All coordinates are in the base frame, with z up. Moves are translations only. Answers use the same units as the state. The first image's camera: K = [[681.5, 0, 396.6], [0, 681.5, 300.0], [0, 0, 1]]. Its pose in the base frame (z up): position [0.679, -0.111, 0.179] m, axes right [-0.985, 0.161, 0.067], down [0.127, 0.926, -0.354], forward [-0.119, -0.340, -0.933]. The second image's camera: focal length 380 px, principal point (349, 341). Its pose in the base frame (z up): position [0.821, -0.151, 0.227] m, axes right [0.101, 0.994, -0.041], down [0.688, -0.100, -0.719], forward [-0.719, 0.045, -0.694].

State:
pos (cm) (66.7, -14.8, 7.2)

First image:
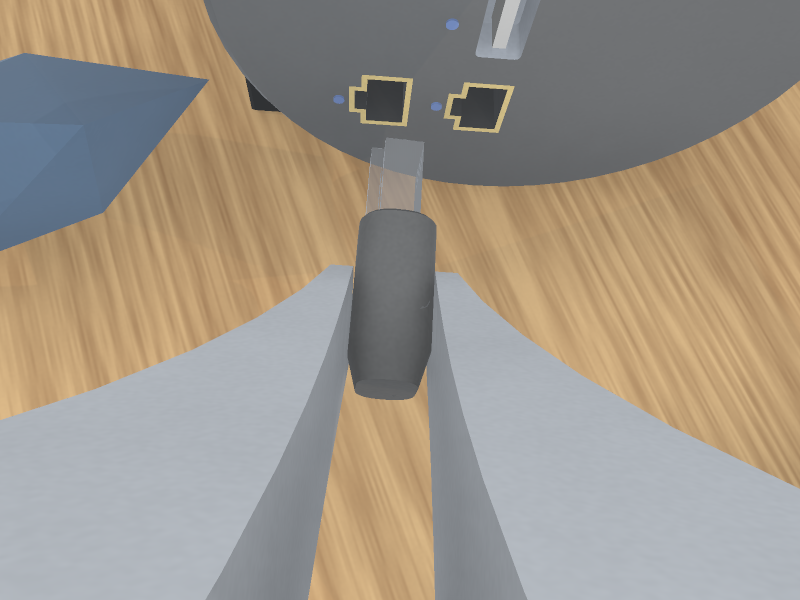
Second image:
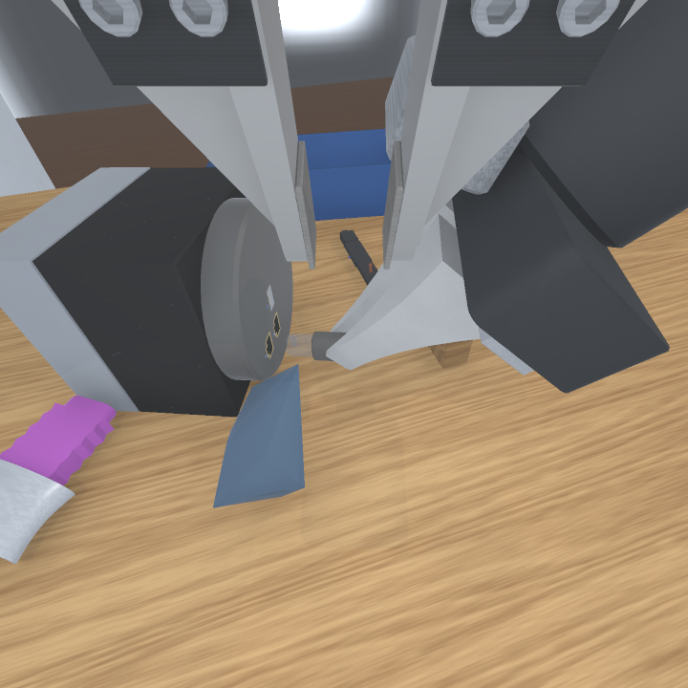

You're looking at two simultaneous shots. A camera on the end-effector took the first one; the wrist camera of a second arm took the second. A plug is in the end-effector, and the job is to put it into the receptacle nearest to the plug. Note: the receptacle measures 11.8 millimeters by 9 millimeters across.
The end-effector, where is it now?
(66.7, -14.8, 7.2)
